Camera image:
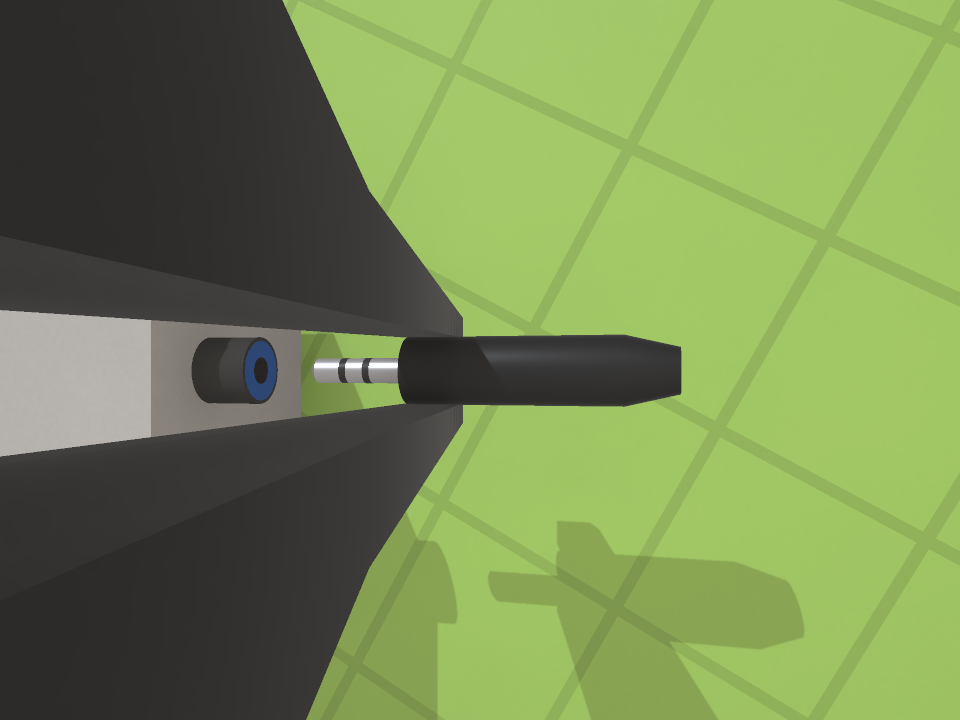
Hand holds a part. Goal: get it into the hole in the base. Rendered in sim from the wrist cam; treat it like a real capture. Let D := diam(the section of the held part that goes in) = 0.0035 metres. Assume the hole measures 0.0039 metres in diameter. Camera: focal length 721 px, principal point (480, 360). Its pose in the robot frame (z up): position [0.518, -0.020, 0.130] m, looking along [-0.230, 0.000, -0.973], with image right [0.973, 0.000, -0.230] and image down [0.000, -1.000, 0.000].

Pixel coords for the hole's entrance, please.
(261, 370)
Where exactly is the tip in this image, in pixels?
(316, 370)
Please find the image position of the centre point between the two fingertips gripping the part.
(440, 370)
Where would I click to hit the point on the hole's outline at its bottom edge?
(260, 384)
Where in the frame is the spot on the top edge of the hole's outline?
(261, 357)
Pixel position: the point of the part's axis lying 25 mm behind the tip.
(486, 370)
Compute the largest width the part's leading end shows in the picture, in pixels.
17
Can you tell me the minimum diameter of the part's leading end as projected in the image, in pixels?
8
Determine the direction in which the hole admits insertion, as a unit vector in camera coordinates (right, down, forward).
[-0.97, 0.00, 0.23]
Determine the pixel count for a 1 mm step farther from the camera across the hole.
3.6
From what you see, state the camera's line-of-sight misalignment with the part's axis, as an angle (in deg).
64
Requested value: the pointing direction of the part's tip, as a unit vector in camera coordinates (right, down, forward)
[-0.97, 0.00, 0.23]
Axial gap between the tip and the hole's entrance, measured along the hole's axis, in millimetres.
8.7 mm
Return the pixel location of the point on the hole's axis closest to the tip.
(316, 370)
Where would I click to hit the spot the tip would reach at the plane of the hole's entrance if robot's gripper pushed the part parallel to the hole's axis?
(260, 370)
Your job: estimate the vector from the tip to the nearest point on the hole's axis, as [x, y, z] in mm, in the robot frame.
[0.0, 0.0, 0.0]
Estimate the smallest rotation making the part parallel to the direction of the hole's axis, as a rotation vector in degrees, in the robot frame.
[0, 0, 0]
